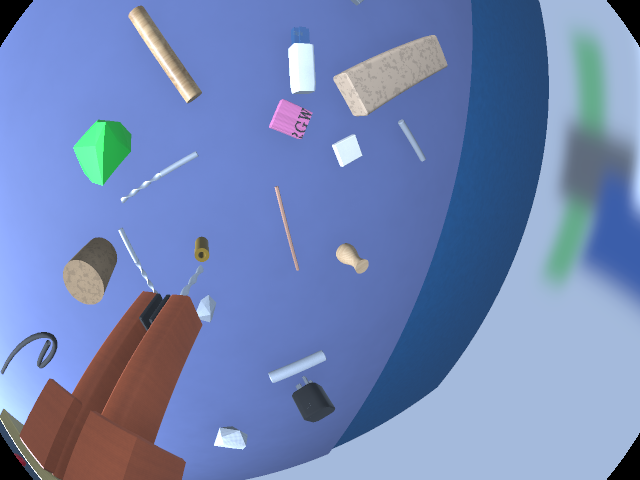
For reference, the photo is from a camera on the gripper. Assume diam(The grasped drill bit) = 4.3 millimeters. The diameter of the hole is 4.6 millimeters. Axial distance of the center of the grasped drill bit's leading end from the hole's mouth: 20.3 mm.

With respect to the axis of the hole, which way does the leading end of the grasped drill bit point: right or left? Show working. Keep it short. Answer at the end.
Leading end at (201, 267)
20 mm back along its center line: (187, 288)
If it were straight, that would be at (202, 286)
The difference has a component of 15.2 px left
At about 1.76 px/mm, that's 15.2 / 1.76 = 8.6 mm
Its rear end leans asin(8.6 / 20) = 25° that way, so its leading end points right
Final answer: right
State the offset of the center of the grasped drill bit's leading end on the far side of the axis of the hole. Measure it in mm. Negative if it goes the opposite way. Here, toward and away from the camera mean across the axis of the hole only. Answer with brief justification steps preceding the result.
Leading end at (201, 267), hole at (201, 255)
Gap along the axis ≈ 20.3 mm
Pushed straight in, it lands at (201, 253)
Its miss has a component of 2.0 px toward the camera
Scale that way ≈ 1.3 px/mm
Offset = 2.0 / 1.3 = 1.5 mm
Final answer: -1.5
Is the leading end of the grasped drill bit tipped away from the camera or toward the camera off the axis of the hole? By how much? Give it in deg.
toward, 7°
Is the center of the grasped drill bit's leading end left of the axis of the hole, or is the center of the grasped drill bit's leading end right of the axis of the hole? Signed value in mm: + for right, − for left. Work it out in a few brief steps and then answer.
Leading end at (201, 267), hole at (201, 255)
Gap along the axis ≈ 20.3 mm
Pushed straight in, it lands at (201, 253)
Its miss has a component of 0.4 px left
Scale that way ≈ 1.4 px/mm
Offset = 0.4 / 1.4 = 0.3 mm
Final answer: -0.3
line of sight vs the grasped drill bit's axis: 44°
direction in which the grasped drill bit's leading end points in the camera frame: [0.00, -0.46, 0.89]
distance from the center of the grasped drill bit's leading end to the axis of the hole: 1.6 mm
